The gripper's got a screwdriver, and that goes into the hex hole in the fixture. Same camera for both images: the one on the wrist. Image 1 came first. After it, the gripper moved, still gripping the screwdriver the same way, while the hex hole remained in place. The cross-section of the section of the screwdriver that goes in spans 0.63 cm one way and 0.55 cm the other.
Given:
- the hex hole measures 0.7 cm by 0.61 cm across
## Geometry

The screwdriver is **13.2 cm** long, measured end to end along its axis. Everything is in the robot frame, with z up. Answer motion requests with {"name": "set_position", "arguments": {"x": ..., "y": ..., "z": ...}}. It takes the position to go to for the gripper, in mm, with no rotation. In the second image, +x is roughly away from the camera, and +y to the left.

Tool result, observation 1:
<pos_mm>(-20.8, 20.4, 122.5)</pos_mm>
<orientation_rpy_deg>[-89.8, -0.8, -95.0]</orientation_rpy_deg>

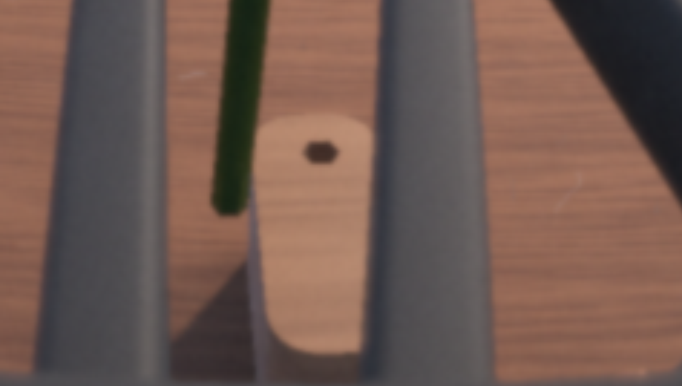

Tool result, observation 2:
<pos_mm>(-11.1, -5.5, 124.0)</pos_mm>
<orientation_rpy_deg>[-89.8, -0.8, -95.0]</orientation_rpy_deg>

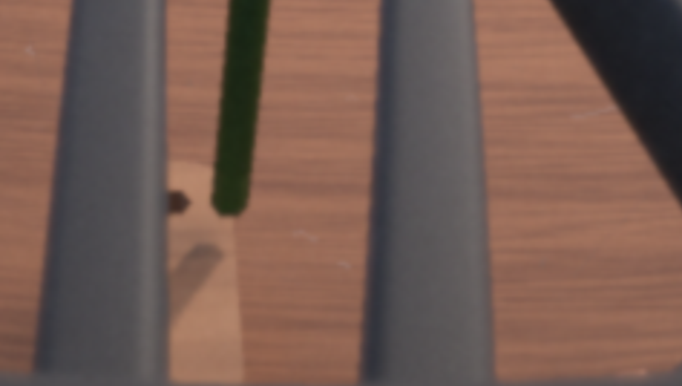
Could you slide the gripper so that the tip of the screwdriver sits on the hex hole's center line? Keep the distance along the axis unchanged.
{"name": "set_position", "arguments": {"x": -4.9, "y": 3.7, "z": 124.0}}

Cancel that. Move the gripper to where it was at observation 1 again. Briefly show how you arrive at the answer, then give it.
Now at (-11.1, -5.5, 124.0)
Move by (-9.7, 25.9, -1.5)
x: -11.1 - 9.7 = -20.8
y: -5.5 + 25.9 = 20.4
z: 124.0 - 1.5 = 122.5
Final answer: {"name": "set_position", "arguments": {"x": -20.8, "y": 20.4, "z": 122.5}}

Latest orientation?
[-89.8, -0.8, -95.0]
